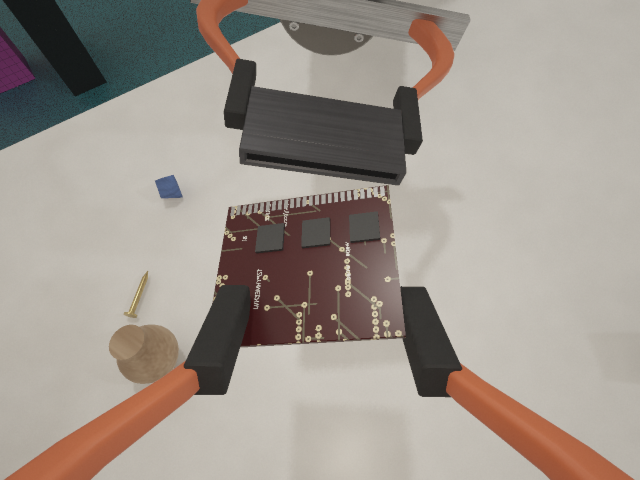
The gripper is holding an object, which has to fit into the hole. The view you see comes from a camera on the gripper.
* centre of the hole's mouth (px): (323, 167)
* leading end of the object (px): (305, 197)
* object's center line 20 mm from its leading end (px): (303, 252)
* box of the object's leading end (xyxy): [230, 184, 386, 209]
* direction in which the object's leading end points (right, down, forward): [0.01, -0.85, 0.52]
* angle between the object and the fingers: 33 deg
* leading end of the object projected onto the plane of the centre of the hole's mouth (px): (309, 155)
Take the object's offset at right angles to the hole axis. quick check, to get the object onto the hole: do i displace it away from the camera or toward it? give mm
away from the camera, 5.7 mm
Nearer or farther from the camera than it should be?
nearer
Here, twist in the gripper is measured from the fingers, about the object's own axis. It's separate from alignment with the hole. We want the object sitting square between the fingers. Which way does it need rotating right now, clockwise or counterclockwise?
It needs rotating clockwise, by 13°.
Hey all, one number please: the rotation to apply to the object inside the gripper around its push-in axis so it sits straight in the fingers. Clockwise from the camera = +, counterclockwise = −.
13°
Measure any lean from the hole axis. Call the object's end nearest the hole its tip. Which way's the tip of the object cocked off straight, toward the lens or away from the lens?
Away
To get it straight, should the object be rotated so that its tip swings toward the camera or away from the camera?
Toward the camera
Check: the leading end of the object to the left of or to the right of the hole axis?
left
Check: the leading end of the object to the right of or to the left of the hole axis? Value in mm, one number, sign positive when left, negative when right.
5.2
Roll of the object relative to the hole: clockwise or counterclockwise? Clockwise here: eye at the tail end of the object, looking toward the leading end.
counterclockwise
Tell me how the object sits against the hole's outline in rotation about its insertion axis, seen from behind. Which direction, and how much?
Counterclockwise, 22 degrees
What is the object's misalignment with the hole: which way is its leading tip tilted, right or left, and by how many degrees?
Left, 2 degrees
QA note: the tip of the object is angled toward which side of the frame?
Left
